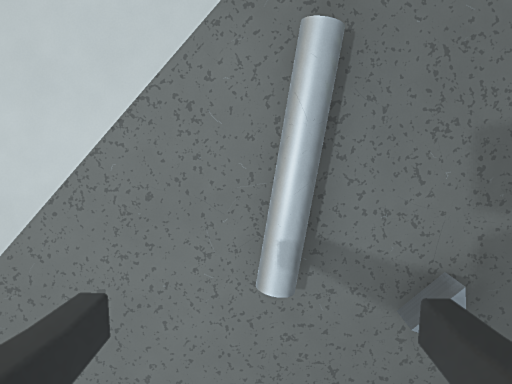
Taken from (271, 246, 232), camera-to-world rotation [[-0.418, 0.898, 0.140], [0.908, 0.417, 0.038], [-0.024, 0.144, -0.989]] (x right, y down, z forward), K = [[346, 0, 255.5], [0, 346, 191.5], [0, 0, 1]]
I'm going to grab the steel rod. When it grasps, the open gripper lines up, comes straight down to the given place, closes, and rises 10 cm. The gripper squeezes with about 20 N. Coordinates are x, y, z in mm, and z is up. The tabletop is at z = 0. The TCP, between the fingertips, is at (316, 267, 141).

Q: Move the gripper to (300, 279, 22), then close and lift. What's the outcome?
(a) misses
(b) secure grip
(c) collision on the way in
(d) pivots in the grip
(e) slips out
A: e

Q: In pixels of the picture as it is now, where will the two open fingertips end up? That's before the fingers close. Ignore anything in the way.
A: (221, 206) and (363, 208)

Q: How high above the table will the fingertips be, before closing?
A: 22 mm

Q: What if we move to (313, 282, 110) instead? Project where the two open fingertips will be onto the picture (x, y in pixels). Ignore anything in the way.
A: (186, 284) and (422, 288)

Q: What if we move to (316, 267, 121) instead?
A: (135, 287) and (392, 291)

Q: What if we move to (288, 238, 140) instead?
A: (49, 183) and (371, 186)

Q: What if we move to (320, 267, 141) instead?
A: (103, 328) and (411, 334)

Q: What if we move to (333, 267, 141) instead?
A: (88, 366) and (390, 373)

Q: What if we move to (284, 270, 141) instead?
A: (163, 223) and (489, 227)

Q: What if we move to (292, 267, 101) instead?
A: (176, 213) and (403, 215)
